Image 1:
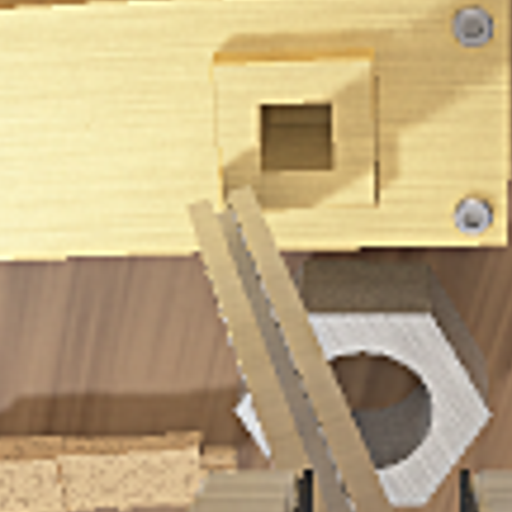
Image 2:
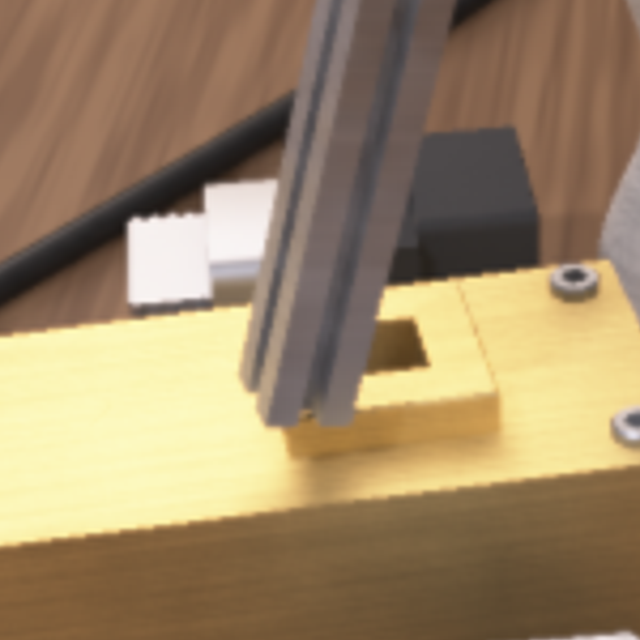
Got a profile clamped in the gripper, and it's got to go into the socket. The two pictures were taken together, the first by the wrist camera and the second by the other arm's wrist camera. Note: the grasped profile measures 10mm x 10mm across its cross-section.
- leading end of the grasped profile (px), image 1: (226, 223)
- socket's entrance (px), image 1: (296, 137)
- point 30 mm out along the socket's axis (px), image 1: (284, 221)
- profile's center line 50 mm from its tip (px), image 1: (290, 390)
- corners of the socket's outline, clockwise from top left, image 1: (257, 104), (331, 102), (334, 170), (261, 172)
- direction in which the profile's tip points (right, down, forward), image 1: [-0.24, -0.55, 0.80]
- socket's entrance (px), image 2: (375, 347)
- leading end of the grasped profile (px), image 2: (293, 400)
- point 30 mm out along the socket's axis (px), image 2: (364, 113)
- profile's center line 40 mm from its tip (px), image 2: (368, 71)
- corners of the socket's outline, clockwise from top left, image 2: (320, 328), (414, 316), (431, 367), (335, 379)
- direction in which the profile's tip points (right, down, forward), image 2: [-0.14, 0.82, 0.56]
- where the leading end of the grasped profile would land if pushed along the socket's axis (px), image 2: (295, 421)
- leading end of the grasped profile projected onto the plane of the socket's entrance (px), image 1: (228, 216)
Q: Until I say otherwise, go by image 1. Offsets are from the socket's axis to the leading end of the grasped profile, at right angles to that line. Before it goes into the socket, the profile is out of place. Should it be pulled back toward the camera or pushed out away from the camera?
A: Pulled back
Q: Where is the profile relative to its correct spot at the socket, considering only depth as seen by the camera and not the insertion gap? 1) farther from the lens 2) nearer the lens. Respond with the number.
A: 1
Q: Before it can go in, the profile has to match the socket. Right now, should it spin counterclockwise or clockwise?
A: clockwise
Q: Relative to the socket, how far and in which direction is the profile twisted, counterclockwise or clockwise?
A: It's twisted 11° counterclockwise.
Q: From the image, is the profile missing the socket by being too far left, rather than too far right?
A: Yes
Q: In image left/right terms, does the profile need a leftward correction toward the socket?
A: No
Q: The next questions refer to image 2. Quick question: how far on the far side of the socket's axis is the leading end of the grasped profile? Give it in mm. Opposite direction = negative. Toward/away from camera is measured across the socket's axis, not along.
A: -13.7
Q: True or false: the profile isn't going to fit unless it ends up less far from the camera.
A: False
